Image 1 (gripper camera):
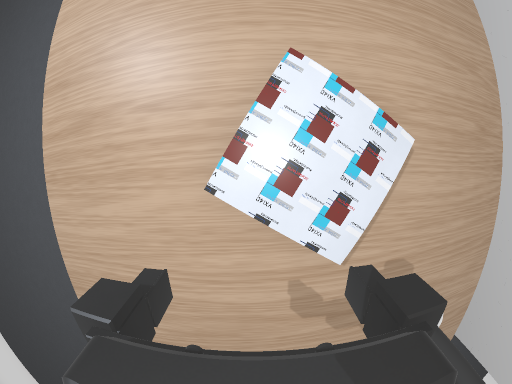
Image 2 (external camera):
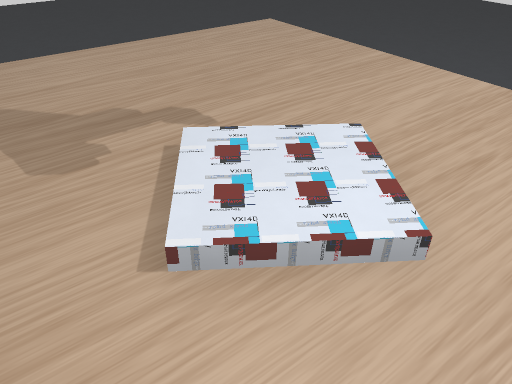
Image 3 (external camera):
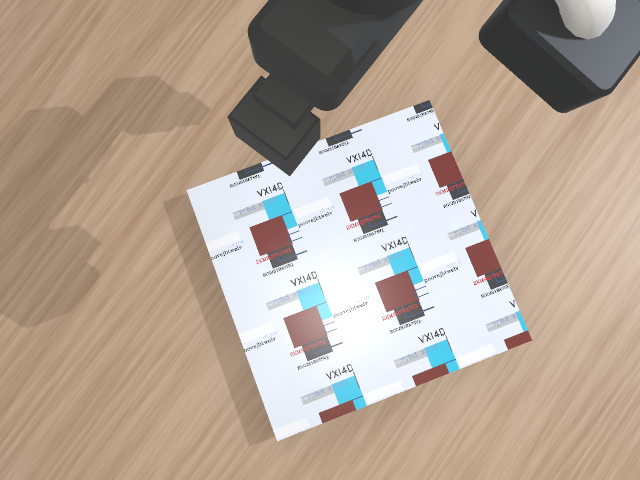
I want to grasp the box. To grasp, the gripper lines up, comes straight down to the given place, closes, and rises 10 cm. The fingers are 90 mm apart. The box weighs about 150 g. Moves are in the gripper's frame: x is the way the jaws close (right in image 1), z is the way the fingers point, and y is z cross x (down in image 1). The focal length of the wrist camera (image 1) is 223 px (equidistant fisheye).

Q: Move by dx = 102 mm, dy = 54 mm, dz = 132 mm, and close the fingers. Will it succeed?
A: No
